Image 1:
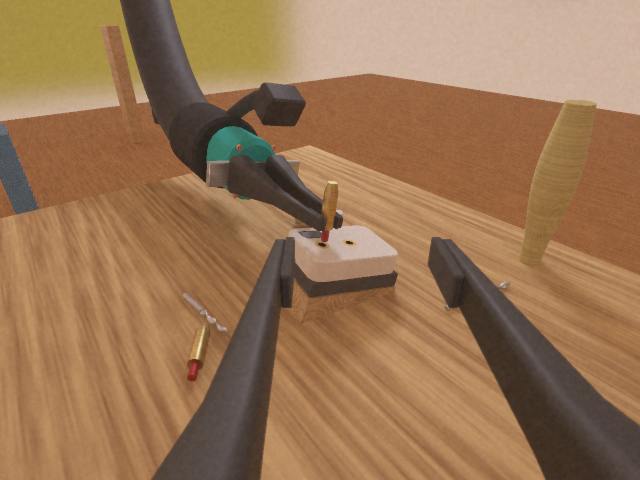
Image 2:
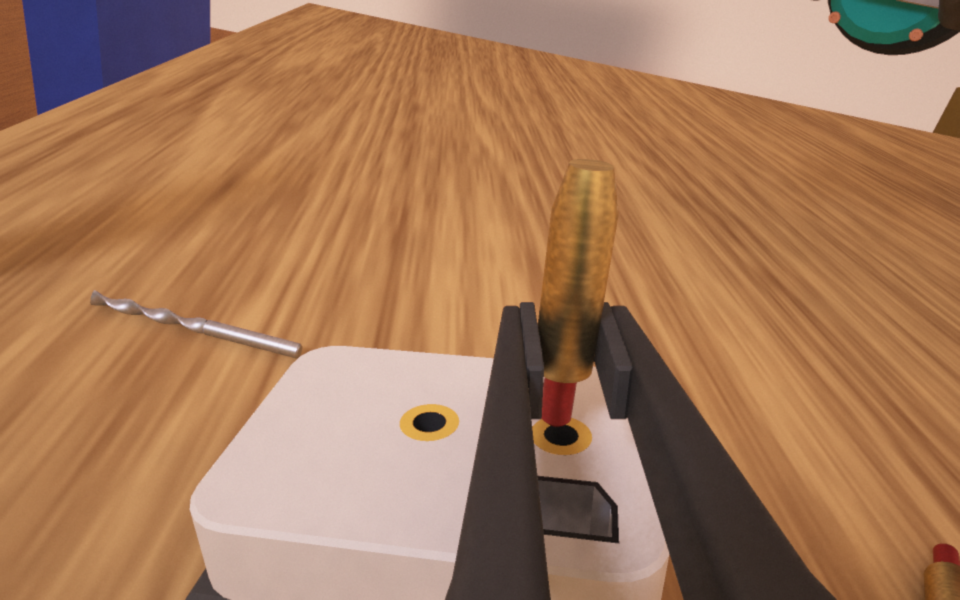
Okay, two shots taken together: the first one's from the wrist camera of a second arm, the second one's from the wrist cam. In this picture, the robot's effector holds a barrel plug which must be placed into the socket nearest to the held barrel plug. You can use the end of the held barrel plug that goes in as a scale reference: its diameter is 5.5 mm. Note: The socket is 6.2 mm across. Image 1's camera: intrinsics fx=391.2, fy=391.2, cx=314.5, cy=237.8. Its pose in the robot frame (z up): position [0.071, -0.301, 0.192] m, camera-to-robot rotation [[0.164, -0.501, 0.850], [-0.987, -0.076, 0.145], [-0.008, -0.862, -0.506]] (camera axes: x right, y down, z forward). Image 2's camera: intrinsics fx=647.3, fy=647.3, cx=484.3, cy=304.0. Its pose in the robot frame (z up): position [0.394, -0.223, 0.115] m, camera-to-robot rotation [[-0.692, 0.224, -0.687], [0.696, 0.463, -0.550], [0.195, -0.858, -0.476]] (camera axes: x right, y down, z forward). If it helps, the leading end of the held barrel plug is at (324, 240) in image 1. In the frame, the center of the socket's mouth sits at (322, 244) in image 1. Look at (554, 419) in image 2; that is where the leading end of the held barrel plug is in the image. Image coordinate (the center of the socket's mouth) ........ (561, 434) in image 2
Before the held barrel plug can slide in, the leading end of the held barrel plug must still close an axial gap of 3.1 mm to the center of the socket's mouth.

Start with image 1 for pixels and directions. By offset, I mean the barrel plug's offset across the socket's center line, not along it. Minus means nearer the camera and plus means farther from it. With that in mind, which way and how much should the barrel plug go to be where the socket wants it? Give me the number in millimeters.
-1 mm

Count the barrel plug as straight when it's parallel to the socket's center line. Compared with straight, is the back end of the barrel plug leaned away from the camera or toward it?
Toward the camera

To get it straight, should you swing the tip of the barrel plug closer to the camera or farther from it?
closer

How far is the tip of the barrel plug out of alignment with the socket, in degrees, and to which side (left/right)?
3 degrees, right

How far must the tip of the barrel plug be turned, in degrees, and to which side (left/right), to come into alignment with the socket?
3 degrees, left
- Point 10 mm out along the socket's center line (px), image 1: (324, 232)
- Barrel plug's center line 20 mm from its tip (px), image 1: (327, 216)
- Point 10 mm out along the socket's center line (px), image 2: (564, 387)
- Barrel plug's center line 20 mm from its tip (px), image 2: (569, 318)
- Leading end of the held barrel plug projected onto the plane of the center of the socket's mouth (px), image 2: (554, 434)
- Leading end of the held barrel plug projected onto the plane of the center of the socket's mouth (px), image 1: (323, 244)
